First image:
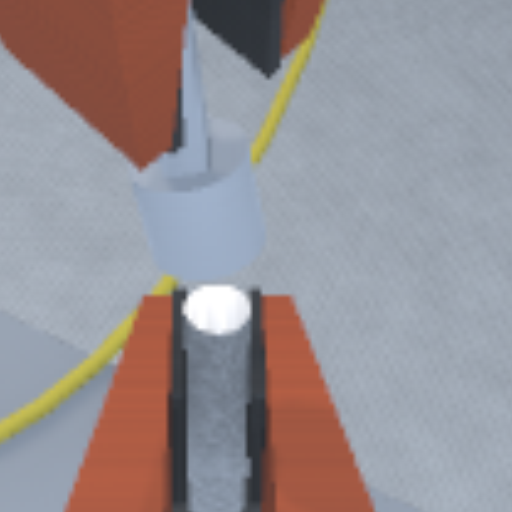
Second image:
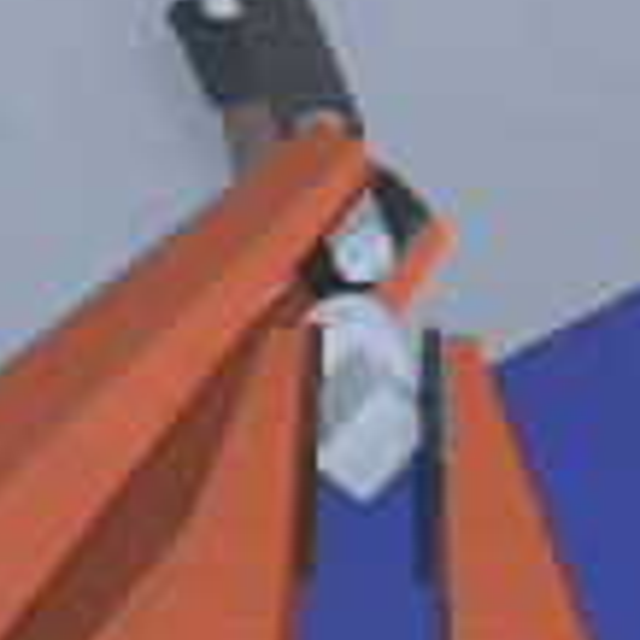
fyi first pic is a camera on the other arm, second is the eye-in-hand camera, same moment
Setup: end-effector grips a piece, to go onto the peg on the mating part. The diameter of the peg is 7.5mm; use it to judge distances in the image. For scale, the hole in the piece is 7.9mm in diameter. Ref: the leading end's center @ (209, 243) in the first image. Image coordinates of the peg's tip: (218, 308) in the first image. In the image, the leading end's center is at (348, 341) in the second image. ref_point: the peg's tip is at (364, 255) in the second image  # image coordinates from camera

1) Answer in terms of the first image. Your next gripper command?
Swing the piece's rear end 11 degrees to the right and 5 degrees toward the viewer, pivoting on its leading end. Shift the piece 1.0 mm to the right and 5.3 mm away from the viewer. Then slide it straight on.

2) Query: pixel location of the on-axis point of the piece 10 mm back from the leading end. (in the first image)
(189, 164)

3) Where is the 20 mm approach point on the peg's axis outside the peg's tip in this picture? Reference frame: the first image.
(219, 175)

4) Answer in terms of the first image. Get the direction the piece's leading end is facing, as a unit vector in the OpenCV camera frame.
[0.19, 0.68, 0.71]

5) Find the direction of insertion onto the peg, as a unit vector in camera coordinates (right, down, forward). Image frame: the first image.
[0.00, 0.62, 0.78]

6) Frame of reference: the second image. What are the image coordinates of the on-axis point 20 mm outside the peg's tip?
(392, 333)

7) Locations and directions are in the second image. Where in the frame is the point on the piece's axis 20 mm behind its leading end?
(362, 401)

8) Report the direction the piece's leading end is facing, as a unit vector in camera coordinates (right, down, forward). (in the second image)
[-0.09, -0.38, 0.92]

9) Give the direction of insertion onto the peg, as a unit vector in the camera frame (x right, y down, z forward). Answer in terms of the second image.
[-0.16, -0.55, 0.82]

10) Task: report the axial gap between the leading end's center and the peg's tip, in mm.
15.6

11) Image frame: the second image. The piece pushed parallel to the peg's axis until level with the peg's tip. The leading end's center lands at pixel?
(329, 280)

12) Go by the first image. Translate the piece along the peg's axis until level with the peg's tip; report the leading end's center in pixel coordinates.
(209, 344)

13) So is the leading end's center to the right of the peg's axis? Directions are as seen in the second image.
no

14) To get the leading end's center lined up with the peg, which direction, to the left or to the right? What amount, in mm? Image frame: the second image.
5.2 mm right
